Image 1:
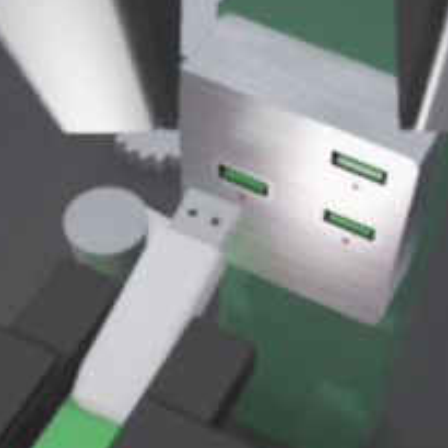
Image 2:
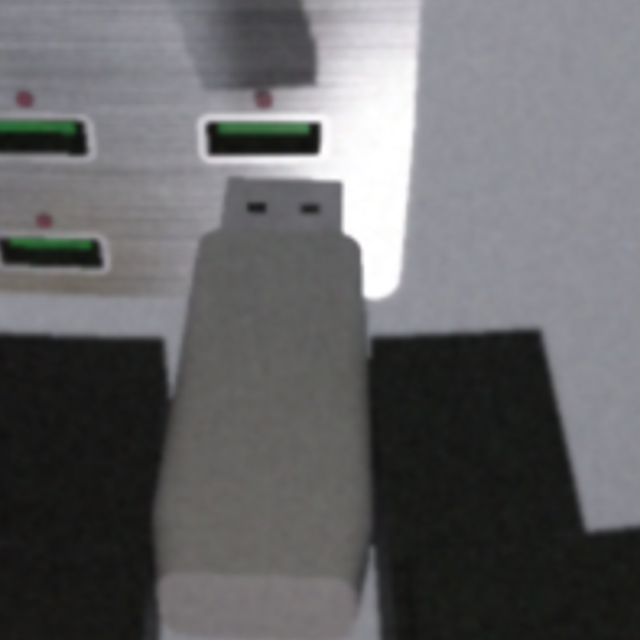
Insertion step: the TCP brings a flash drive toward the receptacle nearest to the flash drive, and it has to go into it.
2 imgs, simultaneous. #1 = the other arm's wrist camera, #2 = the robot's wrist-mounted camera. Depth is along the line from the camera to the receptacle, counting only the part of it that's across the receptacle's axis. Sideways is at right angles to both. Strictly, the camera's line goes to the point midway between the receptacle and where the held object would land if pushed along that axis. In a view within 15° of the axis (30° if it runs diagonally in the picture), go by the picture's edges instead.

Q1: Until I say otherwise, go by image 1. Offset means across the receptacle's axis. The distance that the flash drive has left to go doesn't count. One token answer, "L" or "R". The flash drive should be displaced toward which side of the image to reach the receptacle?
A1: R
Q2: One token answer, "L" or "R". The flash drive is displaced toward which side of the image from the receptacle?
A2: L
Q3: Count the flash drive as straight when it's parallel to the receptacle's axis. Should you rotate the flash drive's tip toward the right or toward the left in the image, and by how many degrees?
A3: Toward the right, 6°
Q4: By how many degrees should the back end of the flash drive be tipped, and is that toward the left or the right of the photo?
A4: 6°, toward the left.
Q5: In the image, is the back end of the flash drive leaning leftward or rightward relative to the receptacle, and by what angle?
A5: Rightward, 6°
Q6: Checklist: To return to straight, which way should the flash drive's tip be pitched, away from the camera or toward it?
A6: The tip should be pitched 7° away from the camera.
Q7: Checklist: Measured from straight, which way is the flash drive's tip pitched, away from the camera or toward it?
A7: The tip is pitched 7° toward the camera.
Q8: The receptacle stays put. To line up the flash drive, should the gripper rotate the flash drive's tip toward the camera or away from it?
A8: Rotate the tip 7° away from the camera.
